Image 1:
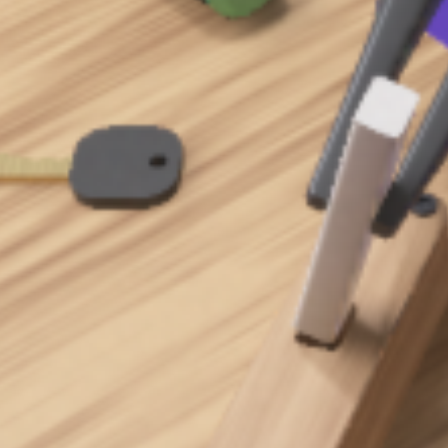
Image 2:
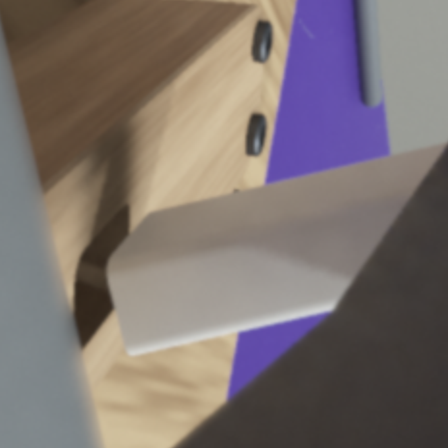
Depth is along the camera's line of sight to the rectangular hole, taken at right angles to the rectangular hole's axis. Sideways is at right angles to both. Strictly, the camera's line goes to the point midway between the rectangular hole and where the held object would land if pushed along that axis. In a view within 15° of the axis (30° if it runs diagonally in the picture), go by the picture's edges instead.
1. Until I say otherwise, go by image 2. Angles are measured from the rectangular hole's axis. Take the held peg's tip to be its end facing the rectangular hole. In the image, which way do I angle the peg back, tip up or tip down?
Tip up
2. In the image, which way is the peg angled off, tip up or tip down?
Tip down
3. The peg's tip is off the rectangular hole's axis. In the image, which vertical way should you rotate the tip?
Up
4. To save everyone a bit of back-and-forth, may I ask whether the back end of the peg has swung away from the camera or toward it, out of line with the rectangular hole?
Toward
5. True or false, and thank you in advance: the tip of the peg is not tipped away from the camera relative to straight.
False
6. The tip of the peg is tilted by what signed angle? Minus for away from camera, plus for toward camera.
-8°
